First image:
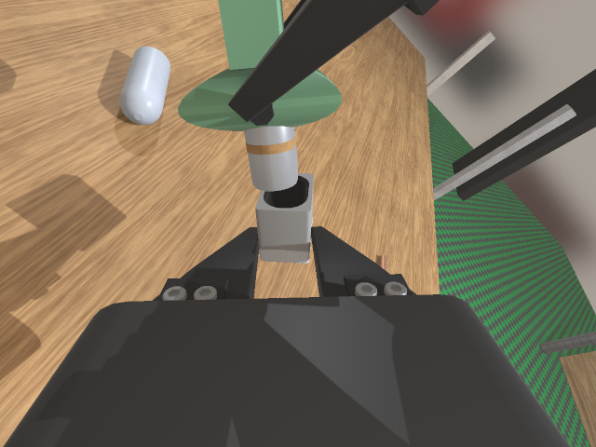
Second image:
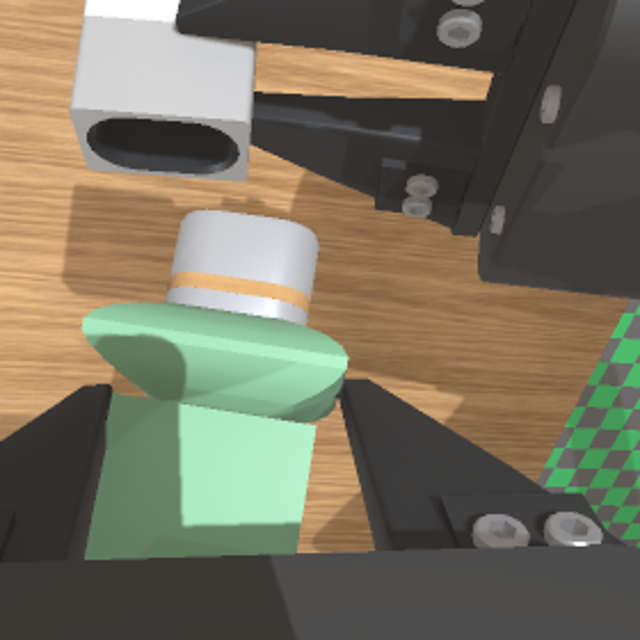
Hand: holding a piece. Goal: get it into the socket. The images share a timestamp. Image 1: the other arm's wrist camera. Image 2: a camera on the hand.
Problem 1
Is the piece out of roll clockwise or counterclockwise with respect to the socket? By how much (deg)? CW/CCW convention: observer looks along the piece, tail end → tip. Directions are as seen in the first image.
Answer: 5° counterclockwise
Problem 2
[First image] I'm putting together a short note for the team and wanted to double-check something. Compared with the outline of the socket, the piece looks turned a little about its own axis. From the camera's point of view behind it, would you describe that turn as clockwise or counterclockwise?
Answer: Counterclockwise
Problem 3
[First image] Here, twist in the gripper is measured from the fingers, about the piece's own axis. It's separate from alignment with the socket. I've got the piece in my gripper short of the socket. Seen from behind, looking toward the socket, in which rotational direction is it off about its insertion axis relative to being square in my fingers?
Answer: Counter-clockwise
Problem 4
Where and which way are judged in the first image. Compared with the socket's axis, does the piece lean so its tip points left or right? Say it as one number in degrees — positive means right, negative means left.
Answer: 4
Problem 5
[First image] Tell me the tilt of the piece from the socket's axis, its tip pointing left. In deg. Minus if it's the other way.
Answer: -4
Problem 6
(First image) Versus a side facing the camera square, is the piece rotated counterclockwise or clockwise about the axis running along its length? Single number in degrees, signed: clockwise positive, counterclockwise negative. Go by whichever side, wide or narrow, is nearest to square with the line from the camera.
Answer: 6
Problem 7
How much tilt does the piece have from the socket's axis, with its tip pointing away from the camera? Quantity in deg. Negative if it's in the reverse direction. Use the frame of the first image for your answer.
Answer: -6
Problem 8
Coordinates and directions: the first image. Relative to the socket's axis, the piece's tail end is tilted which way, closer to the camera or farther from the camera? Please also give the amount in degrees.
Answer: 6° farther
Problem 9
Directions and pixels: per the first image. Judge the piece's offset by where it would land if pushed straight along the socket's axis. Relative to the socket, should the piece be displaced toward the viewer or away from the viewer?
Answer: Away from the viewer
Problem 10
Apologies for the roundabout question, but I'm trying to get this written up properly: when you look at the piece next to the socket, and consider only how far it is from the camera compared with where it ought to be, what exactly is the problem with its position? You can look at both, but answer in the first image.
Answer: It's too close to the camera
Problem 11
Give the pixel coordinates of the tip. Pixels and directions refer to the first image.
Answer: [276, 176]
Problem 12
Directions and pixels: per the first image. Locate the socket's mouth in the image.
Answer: [287, 189]
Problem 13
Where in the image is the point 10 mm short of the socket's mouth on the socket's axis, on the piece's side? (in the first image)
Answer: [286, 165]
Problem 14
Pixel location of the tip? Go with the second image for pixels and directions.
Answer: [250, 229]
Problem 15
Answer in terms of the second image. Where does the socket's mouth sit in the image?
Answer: [163, 147]
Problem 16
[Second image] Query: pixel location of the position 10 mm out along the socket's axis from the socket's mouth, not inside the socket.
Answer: [157, 201]
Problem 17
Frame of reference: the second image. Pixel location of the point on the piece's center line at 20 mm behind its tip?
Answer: [229, 346]
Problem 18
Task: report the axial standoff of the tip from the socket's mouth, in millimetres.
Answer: 13.2
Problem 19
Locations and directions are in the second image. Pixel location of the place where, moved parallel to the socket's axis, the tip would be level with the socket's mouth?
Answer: [256, 158]
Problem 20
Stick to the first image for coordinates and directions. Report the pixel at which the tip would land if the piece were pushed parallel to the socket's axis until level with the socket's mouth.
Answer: [278, 212]
